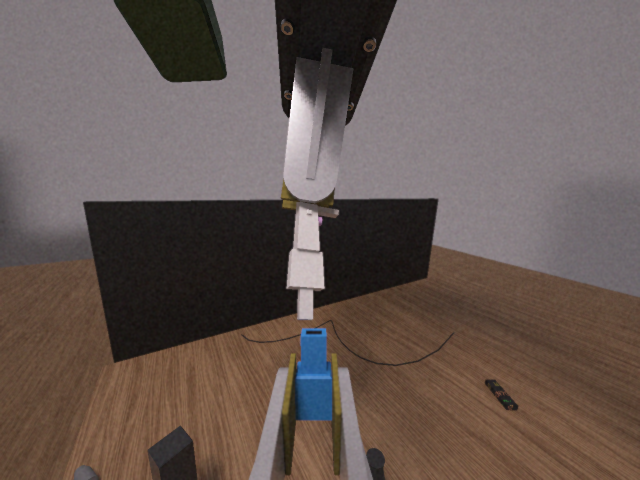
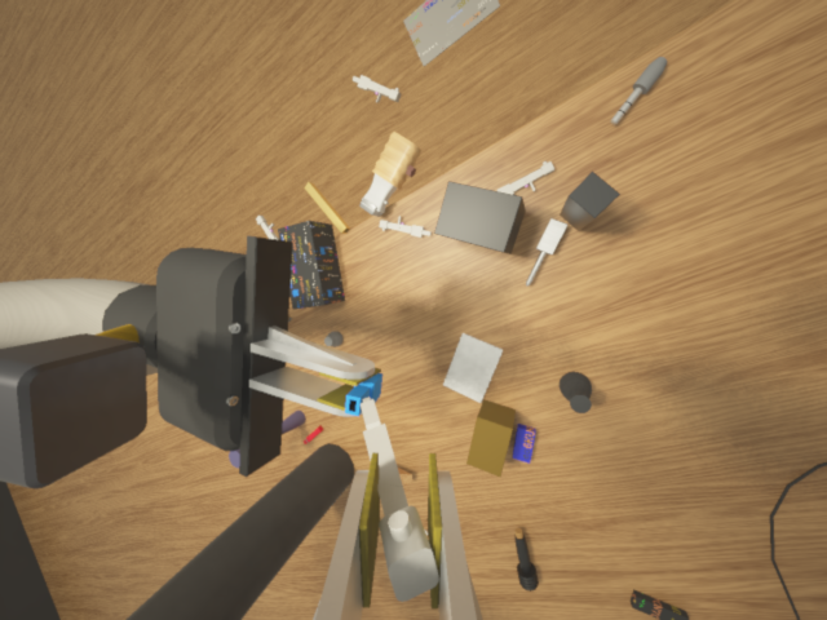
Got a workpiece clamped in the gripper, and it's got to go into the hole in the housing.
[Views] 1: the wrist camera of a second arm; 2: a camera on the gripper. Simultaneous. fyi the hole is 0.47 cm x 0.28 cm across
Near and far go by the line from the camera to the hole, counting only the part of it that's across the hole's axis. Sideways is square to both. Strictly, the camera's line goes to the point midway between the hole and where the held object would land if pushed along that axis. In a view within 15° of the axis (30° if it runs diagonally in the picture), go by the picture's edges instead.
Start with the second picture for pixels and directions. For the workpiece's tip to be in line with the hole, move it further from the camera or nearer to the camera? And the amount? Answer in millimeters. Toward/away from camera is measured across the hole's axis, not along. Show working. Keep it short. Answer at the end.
The second picture: tip at (367, 403), hole at (352, 405)
The first picture: tip at (304, 319), hole at (313, 332)
Let g be the gap along the axis, d the offset away from the second picture's camera, and s the offset to the right in the second picture
s ≈ 3.6 mm
In the second picture it looks -4.1 mm out along the axis: 0.55 g + 0.84 d - 0.02 s = -4.1
In the first picture it looks 3.9 mm out along the axis: 0.91 g - 0.22 d + 0.34 s = 3.9
Solving: g = 1.5 mm, d = -5.8 mm
=> further, 5.8 mm
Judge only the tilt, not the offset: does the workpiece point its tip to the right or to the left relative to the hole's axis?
left
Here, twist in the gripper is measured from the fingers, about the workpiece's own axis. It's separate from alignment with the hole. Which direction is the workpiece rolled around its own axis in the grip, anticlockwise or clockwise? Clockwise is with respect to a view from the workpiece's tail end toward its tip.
anticlockwise
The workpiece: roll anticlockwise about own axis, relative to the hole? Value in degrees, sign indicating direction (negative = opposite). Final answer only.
+20
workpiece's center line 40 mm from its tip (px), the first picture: (306, 210)
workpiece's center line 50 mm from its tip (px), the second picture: (397, 513)
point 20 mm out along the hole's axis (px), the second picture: (327, 433)
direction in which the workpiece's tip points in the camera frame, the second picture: [-0.26, -0.18, 0.95]
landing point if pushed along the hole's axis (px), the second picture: (368, 401)
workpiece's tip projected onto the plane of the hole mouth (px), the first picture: (304, 324)
